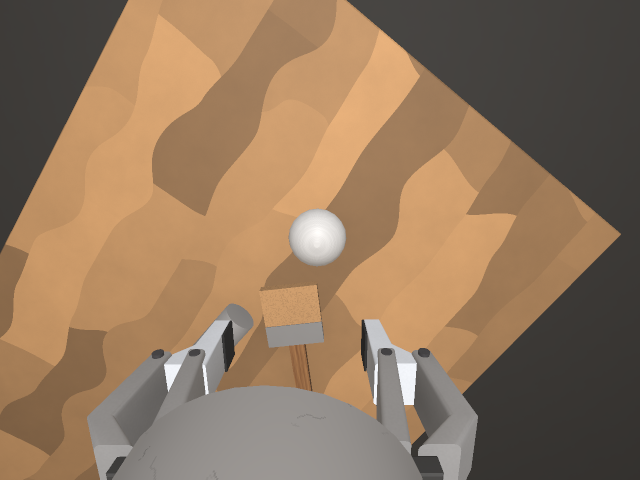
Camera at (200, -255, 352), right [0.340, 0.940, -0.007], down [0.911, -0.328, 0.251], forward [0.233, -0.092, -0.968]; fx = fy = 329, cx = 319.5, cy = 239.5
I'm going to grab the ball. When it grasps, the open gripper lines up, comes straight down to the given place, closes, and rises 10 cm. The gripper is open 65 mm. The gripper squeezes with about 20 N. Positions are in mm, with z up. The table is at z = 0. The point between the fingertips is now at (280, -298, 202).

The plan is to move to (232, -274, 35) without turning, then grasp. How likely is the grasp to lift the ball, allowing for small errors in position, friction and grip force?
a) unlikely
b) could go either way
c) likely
a

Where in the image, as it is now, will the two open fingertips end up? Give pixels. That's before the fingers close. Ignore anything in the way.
(281, 194) and (349, 194)

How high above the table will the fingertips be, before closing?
35 mm

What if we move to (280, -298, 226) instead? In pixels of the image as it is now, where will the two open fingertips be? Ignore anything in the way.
(219, 366) and (367, 365)
